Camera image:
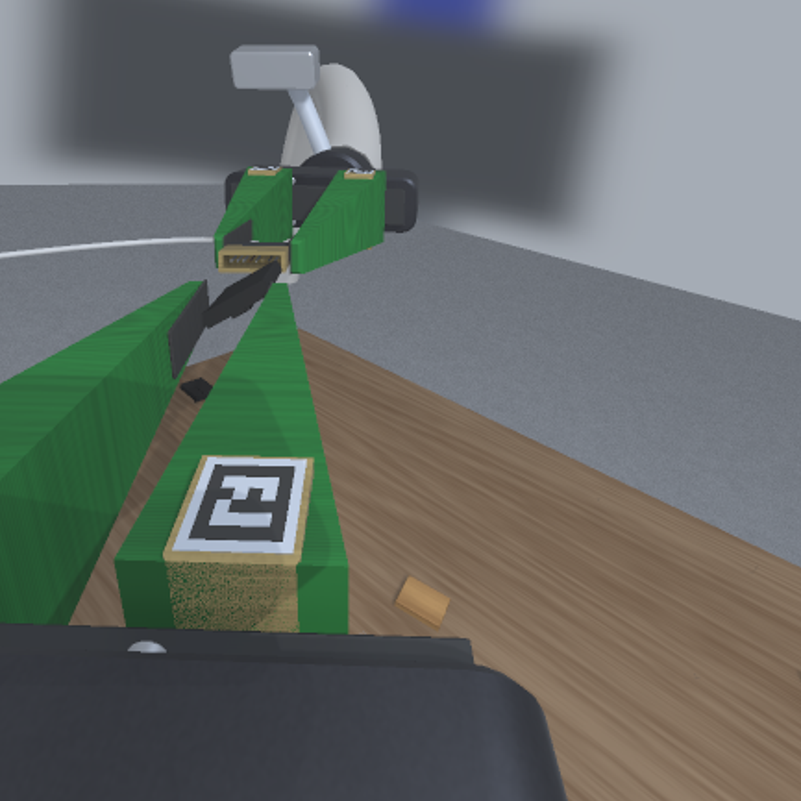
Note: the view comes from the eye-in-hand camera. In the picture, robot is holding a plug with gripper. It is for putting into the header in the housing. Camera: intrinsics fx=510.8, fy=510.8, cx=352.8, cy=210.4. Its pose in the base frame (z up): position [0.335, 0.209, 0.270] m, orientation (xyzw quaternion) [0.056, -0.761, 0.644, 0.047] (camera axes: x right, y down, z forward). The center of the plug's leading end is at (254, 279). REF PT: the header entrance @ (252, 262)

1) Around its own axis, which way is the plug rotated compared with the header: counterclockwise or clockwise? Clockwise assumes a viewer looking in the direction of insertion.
counterclockwise

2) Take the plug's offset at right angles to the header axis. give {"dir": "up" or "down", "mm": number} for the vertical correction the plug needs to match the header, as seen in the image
{"dir": "up", "mm": 4.7}

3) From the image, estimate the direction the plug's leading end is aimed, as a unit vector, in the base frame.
[0.00, -1.00, 0.00]

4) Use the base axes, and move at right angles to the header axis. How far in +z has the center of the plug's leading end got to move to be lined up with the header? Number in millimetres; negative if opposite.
4.3

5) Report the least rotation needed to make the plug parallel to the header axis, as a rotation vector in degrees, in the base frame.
[3, 0, 2]

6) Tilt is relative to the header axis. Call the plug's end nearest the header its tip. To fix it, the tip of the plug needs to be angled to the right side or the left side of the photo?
It needs to be angled to the left side.

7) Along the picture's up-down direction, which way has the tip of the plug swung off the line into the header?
Upward

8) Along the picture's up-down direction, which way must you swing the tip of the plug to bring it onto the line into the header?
Downward

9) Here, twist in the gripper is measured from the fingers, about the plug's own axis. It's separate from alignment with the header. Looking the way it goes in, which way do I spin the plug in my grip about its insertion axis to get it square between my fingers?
Clockwise

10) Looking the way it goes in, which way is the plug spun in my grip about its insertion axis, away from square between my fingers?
Counterclockwise

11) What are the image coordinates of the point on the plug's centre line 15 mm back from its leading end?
(245, 291)

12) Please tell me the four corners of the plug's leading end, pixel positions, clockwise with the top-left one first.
(225, 287), (276, 259), (283, 270), (232, 298)

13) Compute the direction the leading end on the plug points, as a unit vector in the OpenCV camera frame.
[0.02, -0.16, 0.99]

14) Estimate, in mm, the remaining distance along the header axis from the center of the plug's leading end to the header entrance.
Hard to tell from this far: probably 0 to 18 mm. A closer look would settle it.

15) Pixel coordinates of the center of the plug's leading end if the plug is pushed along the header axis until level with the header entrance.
(258, 273)

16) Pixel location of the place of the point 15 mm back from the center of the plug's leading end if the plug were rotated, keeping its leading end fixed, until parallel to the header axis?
(246, 289)
